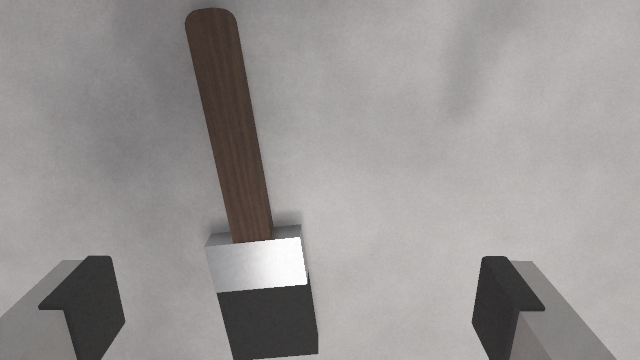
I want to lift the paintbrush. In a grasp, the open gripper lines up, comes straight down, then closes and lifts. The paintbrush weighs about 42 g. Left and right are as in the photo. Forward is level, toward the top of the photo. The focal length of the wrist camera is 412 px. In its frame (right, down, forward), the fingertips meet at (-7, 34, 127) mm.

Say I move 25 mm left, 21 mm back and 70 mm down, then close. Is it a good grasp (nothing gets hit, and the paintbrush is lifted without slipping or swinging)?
Yes

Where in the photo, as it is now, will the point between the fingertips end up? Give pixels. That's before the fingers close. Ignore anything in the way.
(255, 238)
